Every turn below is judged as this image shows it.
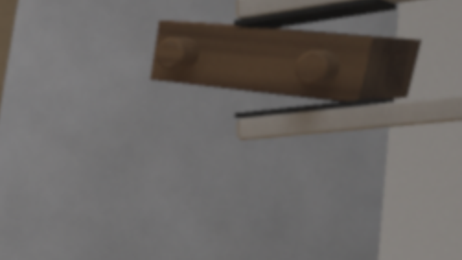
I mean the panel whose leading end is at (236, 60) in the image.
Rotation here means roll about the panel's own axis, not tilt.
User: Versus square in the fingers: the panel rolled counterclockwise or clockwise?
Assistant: clockwise
